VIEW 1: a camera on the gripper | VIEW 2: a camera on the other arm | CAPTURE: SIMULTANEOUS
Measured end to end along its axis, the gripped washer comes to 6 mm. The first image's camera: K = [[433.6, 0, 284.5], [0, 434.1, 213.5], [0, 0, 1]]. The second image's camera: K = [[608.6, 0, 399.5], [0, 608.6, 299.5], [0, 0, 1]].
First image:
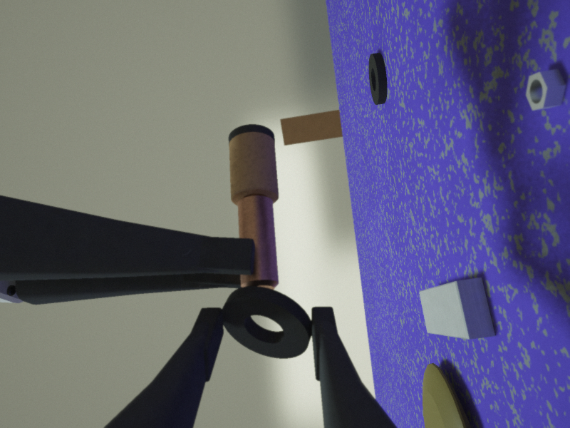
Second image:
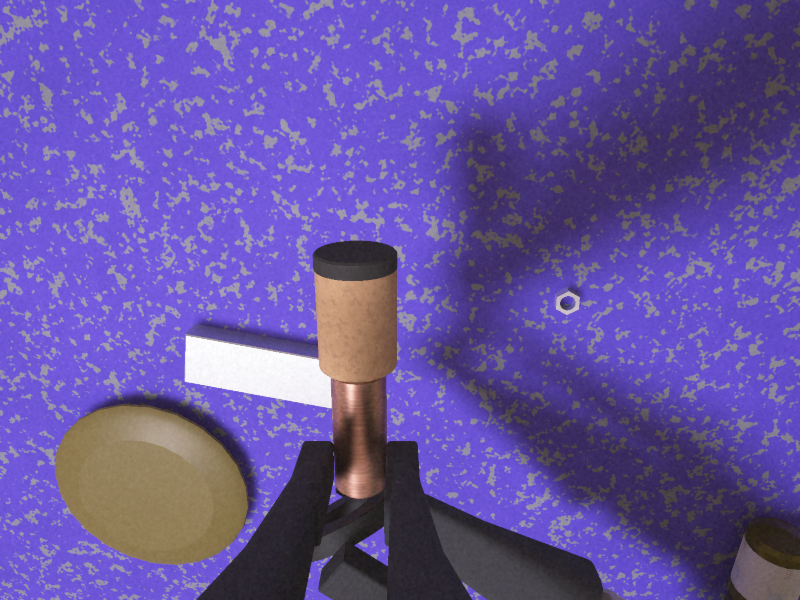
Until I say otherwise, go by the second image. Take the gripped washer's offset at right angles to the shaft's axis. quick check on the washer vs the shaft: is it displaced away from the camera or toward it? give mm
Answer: away from the camera, 3.3 mm
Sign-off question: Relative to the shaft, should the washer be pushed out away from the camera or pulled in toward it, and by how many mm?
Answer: In toward the camera, 3.3 mm
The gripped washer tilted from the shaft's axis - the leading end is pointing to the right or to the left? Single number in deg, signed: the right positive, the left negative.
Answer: -24
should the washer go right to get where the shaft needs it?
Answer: yes
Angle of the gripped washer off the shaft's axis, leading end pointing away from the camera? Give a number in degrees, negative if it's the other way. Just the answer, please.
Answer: 26
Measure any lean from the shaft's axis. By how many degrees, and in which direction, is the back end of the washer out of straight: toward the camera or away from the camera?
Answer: 26°, toward the camera
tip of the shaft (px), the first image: (260, 289)
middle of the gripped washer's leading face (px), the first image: (269, 317)
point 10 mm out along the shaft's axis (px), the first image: (261, 312)
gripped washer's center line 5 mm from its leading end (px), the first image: (265, 326)
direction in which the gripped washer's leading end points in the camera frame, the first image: [0.31, -0.61, 0.73]
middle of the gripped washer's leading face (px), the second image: (344, 509)
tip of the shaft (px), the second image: (361, 485)
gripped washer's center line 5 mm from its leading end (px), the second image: (351, 523)
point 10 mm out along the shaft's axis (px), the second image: (362, 511)
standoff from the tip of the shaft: 11.3 mm
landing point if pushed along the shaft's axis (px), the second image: (343, 480)
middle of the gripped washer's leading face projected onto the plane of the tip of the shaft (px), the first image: (267, 291)
